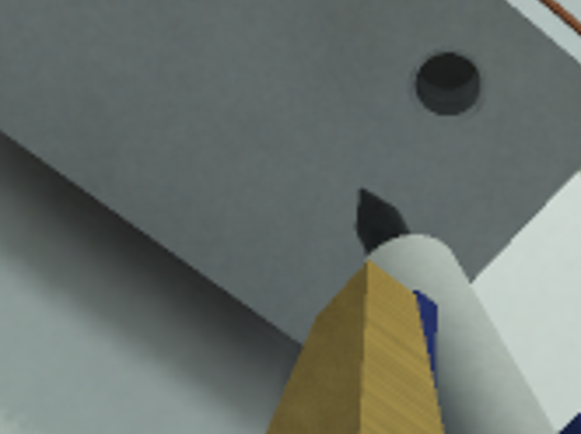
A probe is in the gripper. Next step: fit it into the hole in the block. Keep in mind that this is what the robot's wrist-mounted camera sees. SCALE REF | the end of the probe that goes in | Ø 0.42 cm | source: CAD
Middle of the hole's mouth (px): [448, 87]
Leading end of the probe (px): [362, 190]
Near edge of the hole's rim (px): [451, 54]
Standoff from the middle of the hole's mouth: 0.006 m
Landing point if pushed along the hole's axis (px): [366, 166]
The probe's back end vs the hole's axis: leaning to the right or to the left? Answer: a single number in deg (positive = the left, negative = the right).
-17.3
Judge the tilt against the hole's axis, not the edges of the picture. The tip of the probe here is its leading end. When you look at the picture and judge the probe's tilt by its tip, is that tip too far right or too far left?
The tip is too far left.
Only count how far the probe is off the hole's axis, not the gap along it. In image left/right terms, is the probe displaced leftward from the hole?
Yes
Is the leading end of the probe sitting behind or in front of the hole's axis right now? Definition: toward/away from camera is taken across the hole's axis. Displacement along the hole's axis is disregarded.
Behind
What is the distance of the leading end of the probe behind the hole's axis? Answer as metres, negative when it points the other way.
+0.009
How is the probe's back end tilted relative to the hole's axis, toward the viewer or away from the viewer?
Away
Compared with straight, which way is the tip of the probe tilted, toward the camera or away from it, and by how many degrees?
Toward the camera, 5.6°
